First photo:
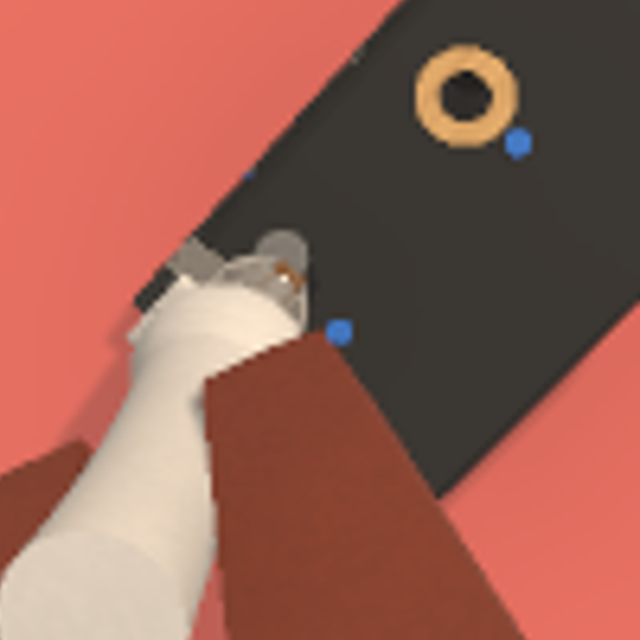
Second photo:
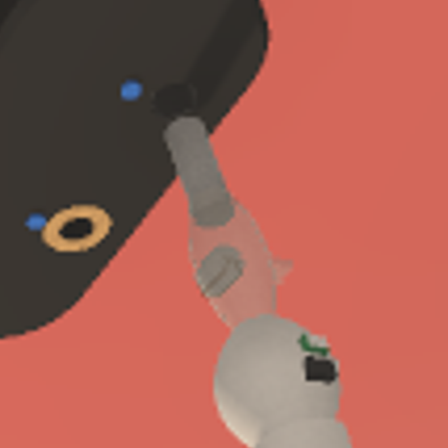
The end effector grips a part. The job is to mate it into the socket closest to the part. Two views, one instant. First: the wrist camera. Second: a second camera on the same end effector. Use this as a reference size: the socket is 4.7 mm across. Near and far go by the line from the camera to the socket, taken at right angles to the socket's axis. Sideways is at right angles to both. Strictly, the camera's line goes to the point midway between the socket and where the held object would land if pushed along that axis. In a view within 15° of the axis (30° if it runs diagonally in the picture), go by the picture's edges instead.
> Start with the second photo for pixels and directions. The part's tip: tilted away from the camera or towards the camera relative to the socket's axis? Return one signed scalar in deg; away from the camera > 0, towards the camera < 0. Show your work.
If it were straight, the part would be seen about 49° from end-on
It's seen about 49° from end-on
Its rear end leans 49 - 49 = 0°
Answer: 0

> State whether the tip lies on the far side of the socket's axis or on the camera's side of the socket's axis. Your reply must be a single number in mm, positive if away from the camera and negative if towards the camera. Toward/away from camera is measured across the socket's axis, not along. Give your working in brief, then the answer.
The second photo: tip at (184, 130), socket at (173, 101)
The first photo: tip at (282, 255), socket at (289, 286)
Let g be the gap along the axis, d the offset away from the second photo's camera, and s the offset to the right in the second photo
s ≈ 0.0 mm
In the second photo it looks 3.1 mm out along the axis: 0.74 g + 0.67 d = 3.1
In the first photo it looks -1.9 mm out along the axis: 0.27 g - 0.83 d + 0.49 s = -1.9
Solving: g = 1.6 mm, d = 2.8 mm
Answer: 2.8

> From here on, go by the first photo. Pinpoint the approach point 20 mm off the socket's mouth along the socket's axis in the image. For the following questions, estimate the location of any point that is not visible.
(255, 356)

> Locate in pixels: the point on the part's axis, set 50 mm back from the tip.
(173, 464)

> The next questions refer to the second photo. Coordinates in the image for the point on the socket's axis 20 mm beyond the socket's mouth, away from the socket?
(228, 251)

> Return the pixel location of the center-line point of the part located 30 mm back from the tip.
(269, 365)

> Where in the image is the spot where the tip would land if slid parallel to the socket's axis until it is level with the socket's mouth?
(180, 119)

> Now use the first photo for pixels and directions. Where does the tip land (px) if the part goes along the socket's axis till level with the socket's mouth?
(285, 250)
